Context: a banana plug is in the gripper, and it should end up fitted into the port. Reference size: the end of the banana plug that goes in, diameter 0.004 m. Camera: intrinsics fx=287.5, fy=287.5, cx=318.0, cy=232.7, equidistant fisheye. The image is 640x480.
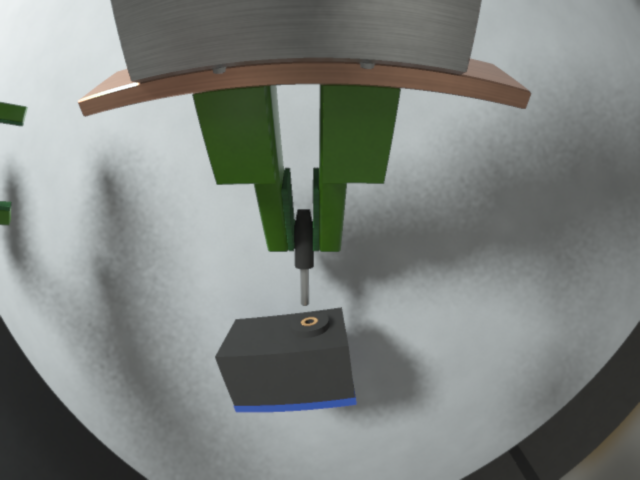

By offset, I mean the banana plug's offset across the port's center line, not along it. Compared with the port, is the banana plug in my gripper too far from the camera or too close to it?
It's too far from the camera.
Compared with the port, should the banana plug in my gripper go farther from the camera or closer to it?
It should go closer to the camera.
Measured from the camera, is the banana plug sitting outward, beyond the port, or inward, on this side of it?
Outward
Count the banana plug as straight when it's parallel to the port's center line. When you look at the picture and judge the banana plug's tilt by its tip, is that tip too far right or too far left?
The tip is too far left.
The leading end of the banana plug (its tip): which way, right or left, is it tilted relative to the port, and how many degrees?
Left, 8°
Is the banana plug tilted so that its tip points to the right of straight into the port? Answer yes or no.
no
